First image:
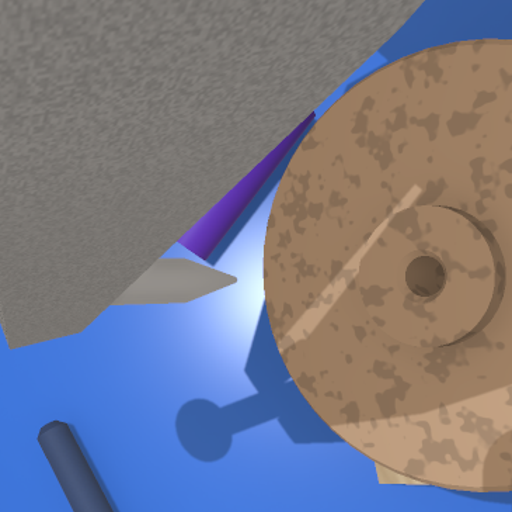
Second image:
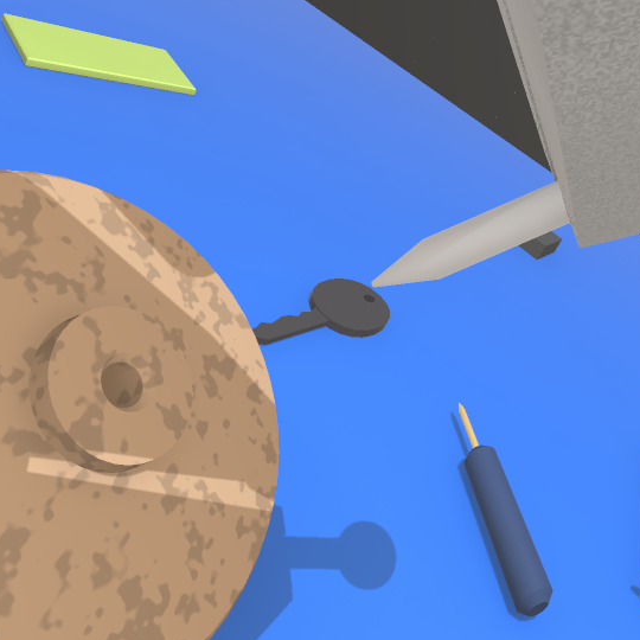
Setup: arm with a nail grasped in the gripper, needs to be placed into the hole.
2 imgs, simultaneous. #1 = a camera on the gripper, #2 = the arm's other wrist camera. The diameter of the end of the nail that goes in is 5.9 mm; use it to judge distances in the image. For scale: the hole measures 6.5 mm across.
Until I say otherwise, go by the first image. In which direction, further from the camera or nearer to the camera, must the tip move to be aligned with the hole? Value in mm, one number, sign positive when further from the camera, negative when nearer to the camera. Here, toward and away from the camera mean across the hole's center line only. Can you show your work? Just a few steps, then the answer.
The first image: tip at (235, 279), hole at (420, 276)
The second image: tip at (373, 284), hole at (128, 381)
Let g be the gap along the axis, d the offset away from the first image's camera, and s the offset downward in the first image
s ≈ 0.1 mm
In the first image it looks 21.9 mm out along the axis: 0.57 g + 0.82 d = 21.9
In the second image it looks 1.1 mm across the axis (down is positive): 0.99 d - 0.16 s = 1.1
Solving: g = 36.8 mm, d = 1.1 mm
Answer: -1.1

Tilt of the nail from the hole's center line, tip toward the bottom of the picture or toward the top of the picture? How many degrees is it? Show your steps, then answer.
Tip at (235, 279)
10 mm back along its center line: (176, 280)
If it were straight, that would be at (176, 280)
The difference has a component of 0.0 px toward the bottom of the picture
At about 7.6 px/mm, that's 0.0 / 7.6 = 0.0 mm
Its back end leans asin(0.0 / 10) = 0° that way
Answer: 0°

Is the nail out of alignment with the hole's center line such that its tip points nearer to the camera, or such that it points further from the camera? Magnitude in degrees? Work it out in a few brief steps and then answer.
If it were straight, the nail would be seen about 47° from end-on
It's seen about 47° from end-on
Its back end leans 47 - 47 = 0°
Answer: 0°

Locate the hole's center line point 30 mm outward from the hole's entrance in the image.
(279, 278)

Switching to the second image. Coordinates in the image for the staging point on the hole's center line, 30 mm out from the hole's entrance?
(323, 297)

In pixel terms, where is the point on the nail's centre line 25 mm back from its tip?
(540, 212)

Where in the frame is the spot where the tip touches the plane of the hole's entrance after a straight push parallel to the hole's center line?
(133, 388)

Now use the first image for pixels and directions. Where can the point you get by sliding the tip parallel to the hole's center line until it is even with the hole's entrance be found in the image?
(413, 277)

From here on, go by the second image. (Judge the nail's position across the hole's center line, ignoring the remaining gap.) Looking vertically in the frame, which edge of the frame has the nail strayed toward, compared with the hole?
The bottom edge

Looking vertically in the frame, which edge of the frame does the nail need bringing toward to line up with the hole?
The top edge
